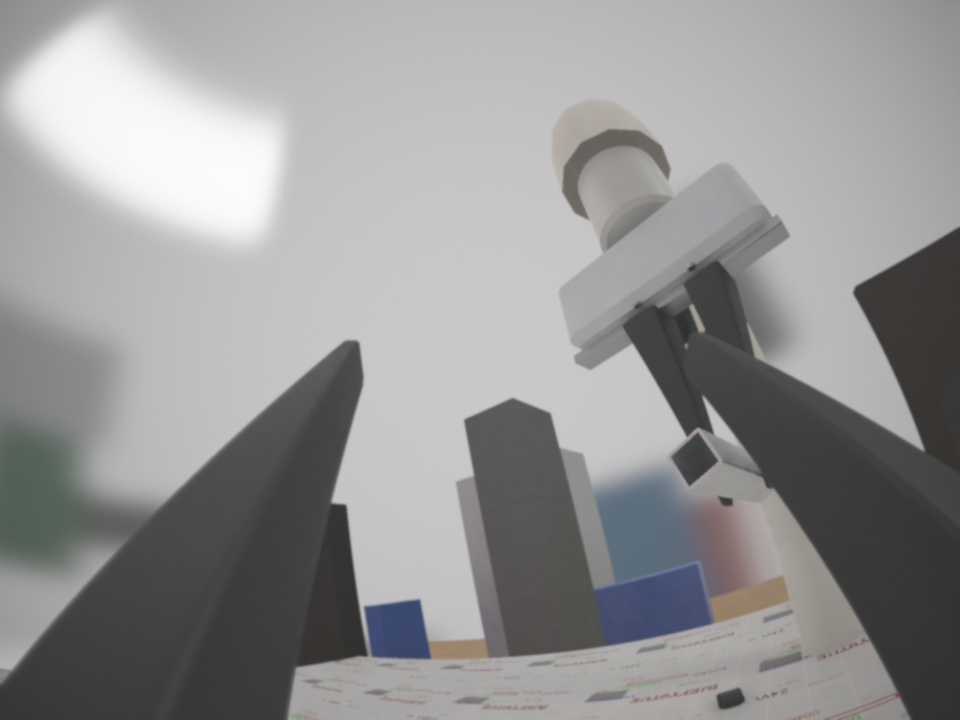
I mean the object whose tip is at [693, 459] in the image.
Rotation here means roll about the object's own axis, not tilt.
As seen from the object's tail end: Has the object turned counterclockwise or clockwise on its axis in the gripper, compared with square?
clockwise
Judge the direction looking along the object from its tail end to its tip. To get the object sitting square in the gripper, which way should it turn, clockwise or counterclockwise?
counterclockwise
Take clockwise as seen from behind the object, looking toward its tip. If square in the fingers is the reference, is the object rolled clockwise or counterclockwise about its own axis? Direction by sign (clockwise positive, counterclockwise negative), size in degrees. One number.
17.7
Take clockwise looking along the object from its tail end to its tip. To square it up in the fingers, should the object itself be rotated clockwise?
no
